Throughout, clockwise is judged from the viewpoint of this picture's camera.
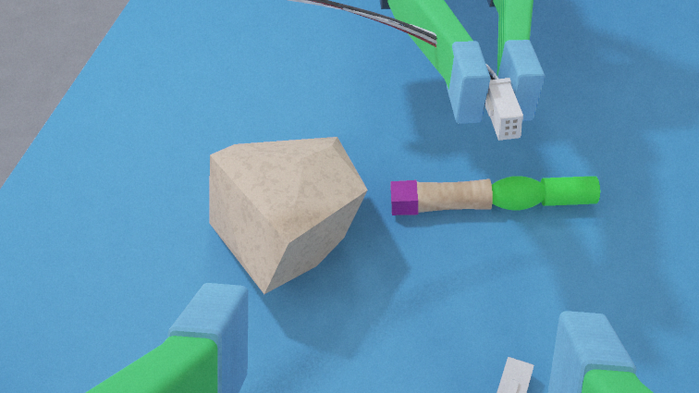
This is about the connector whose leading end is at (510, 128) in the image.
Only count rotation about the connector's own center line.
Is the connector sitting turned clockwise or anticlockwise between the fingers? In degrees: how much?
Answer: Anticlockwise, 6 degrees

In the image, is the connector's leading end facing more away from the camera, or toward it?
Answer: Toward
